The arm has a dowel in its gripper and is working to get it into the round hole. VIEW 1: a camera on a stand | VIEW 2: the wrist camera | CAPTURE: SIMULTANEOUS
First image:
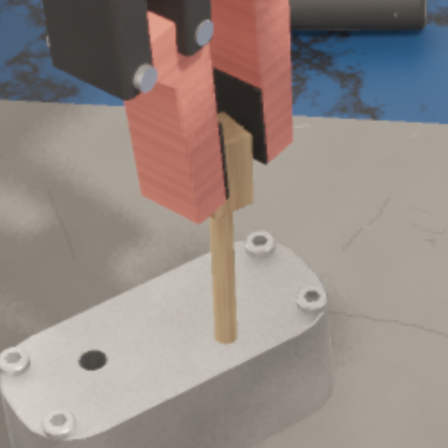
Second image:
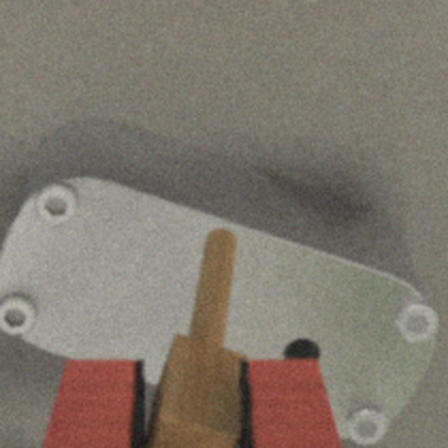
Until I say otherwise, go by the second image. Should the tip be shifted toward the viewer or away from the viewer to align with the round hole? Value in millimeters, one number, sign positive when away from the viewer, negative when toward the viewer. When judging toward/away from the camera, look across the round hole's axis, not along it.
26.5

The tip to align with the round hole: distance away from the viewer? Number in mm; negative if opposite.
26.5

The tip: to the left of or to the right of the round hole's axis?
Left

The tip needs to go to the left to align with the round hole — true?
No

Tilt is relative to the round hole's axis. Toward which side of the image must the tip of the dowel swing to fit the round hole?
Left

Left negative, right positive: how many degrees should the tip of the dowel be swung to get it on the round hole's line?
-5°

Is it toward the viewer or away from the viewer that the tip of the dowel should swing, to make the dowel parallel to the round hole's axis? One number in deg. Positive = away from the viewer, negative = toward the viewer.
-1

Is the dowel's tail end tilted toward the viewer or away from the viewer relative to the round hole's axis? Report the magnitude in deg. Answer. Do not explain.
1° toward

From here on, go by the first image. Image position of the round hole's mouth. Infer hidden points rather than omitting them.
(92, 359)

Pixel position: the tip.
(226, 336)

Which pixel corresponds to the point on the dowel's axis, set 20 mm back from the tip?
(222, 255)

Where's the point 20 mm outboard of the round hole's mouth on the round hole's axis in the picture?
(80, 286)

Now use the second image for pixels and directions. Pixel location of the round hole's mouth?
(302, 355)

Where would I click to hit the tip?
(221, 242)

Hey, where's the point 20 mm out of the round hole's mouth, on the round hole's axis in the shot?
(313, 434)

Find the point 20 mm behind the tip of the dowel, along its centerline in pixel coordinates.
(209, 315)

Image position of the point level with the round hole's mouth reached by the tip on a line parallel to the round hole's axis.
(219, 211)

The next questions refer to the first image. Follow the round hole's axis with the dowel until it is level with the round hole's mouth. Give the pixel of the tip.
(230, 372)
